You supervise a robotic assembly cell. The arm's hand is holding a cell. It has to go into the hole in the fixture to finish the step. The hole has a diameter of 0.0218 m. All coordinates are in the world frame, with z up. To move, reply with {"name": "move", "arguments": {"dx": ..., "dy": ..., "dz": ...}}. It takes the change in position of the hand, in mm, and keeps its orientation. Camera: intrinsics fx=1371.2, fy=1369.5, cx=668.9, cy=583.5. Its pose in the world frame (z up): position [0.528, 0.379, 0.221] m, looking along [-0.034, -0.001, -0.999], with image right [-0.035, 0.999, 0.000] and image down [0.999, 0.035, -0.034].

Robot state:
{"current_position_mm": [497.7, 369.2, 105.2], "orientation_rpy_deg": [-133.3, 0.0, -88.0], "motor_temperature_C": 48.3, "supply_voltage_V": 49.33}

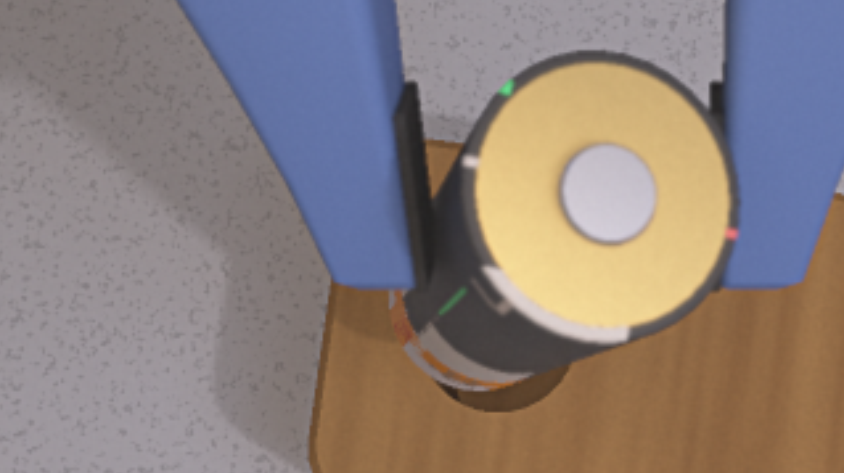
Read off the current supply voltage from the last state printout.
49.33 V
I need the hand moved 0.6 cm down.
{"name": "move", "arguments": {"dx": 0.0, "dy": 0.0, "dz": -6.0}}
